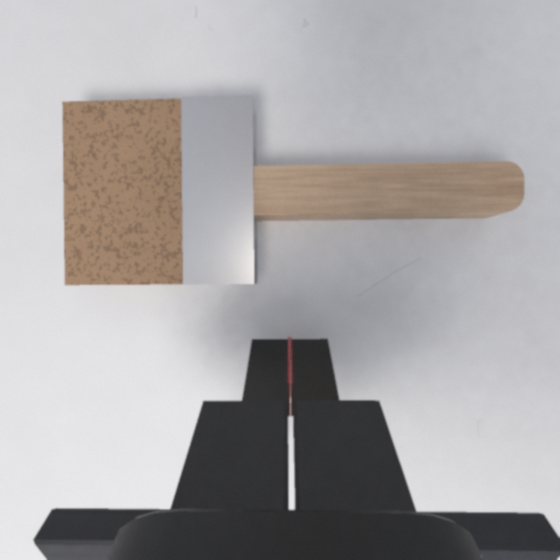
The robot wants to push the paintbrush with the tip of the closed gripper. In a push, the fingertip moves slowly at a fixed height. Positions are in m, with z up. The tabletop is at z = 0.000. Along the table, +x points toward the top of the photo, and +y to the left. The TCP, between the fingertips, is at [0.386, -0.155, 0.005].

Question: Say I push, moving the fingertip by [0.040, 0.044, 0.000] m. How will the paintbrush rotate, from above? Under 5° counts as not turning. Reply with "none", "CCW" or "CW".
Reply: CW

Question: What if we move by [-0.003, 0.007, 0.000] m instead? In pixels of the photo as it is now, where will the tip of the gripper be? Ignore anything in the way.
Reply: [270, 359]

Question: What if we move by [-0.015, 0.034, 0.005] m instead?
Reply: [197, 395]

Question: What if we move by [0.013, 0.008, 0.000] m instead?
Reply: [269, 318]
